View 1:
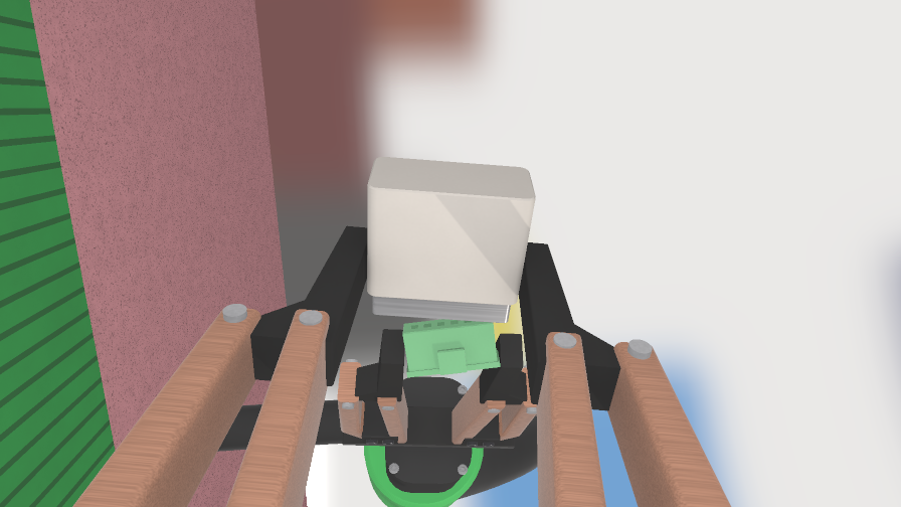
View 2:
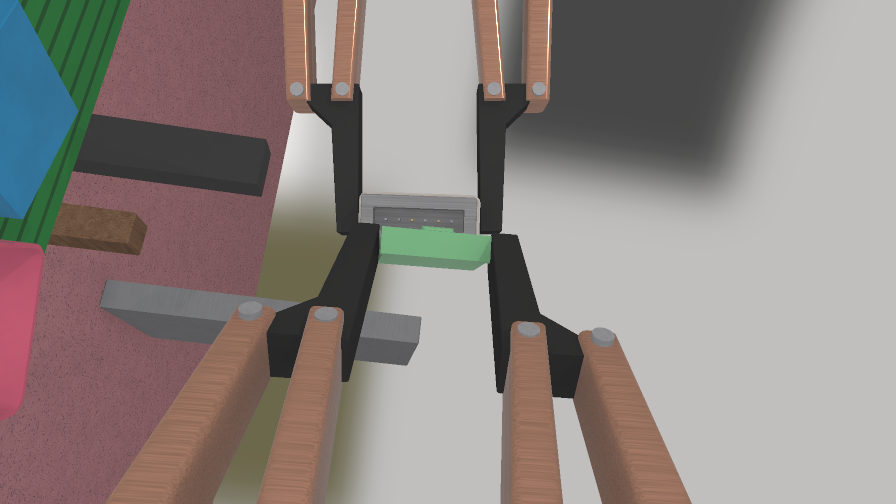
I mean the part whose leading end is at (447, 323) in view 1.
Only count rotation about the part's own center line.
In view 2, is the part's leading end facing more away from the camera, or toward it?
away
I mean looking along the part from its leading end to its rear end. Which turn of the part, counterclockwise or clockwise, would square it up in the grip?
counterclockwise
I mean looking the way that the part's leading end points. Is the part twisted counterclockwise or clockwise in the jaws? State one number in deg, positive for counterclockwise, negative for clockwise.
+2.0
